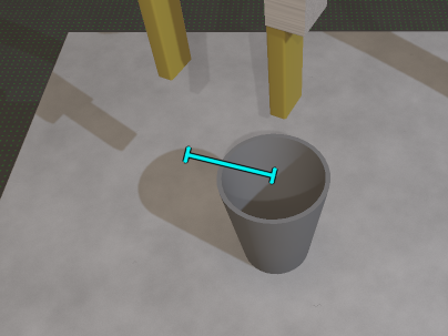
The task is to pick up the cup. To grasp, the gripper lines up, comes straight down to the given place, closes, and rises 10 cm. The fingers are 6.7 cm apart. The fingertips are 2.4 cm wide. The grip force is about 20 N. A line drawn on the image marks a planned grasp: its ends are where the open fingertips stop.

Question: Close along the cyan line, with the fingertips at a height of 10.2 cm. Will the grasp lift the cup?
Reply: No.
